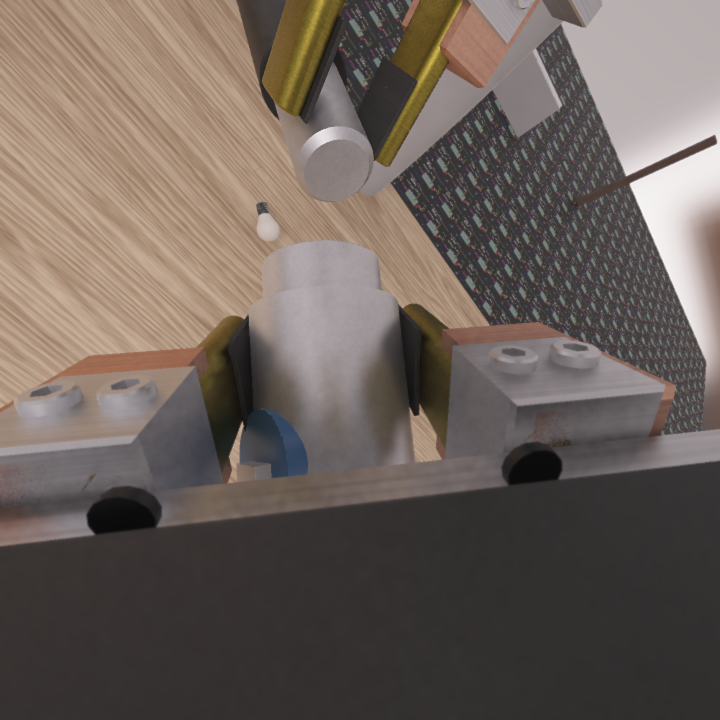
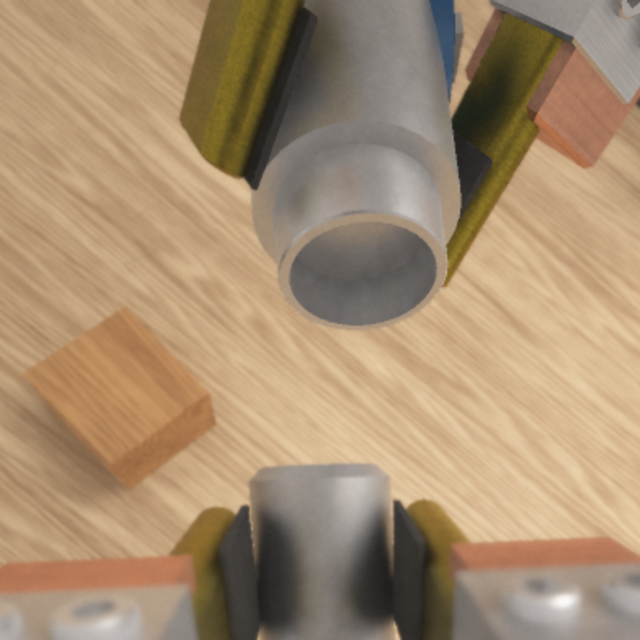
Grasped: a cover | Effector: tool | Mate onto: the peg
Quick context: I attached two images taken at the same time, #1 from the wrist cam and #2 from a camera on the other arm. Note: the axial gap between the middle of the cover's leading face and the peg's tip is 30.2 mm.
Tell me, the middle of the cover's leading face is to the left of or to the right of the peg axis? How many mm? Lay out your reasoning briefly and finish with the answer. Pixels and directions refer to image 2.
Leading end at (363, 280), peg at (319, 466)
Gap along the axis ≈ 30.2 mm
Pushed straight on, it lands at (370, 466)
Its miss has a component of 50.1 px right
Scale that way ≈ 5.99 px/mm
Offset = 50.1 / 5.99 = 8.4 mm
Answer: 8.4 mm right

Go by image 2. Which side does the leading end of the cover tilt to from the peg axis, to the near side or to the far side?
Near side

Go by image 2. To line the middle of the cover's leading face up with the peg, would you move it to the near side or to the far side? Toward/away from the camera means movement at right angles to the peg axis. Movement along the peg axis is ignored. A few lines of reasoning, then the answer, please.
Image 2: leading end at (363, 280), peg at (319, 466)
Image 1: leading end at (321, 267), peg at (337, 172)
Let g be the gap along the axis, d the offset away from image 2's camera, and s the offset to the right in image 2
s ≈ 8.4 mm
In image 2 it looks 29.9 mm out along the axis: 1.0 g - 0.04 d = 29.9
In image 1 it looks -11.3 mm across the axis (right is positive): -0.81 d - 0.59 s = -11.3
Solving: g = 30.2 mm, d = 7.8 mm
Answer: Near side

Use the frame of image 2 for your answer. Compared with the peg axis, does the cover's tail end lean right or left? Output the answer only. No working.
Left
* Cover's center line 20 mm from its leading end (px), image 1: (327, 348)
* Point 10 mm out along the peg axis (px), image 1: (346, 197)
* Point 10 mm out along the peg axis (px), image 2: (316, 401)
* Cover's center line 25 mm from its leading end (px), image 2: (350, 149)
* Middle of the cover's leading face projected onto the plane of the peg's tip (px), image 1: (296, 183)
